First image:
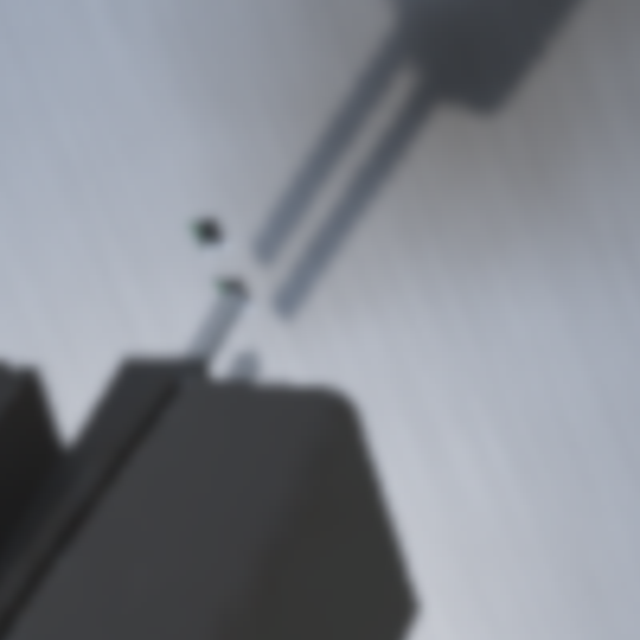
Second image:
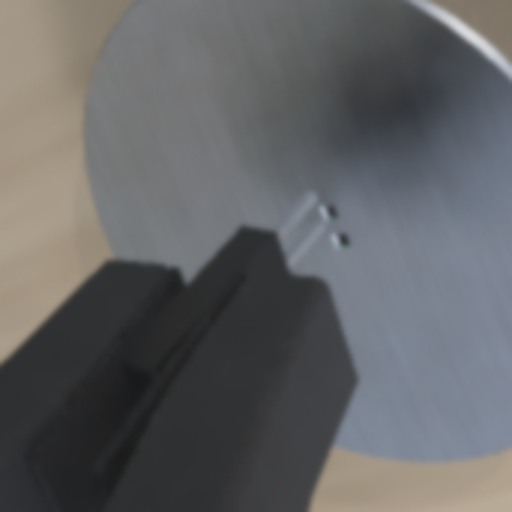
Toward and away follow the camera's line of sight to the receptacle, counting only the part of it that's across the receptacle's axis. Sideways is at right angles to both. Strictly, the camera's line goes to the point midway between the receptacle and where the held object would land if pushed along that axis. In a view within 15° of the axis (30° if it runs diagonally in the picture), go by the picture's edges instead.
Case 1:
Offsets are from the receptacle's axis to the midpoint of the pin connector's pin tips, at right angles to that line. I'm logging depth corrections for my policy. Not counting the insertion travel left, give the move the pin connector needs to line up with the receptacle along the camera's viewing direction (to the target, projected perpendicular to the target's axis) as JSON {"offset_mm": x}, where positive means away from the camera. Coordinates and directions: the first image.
{"offset_mm": -1.3}

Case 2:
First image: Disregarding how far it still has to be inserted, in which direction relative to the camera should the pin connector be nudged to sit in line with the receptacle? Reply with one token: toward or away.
toward

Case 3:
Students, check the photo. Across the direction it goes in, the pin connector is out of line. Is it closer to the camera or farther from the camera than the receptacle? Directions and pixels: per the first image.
Farther

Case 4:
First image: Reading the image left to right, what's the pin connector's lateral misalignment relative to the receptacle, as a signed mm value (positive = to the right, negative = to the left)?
+2.8 mm
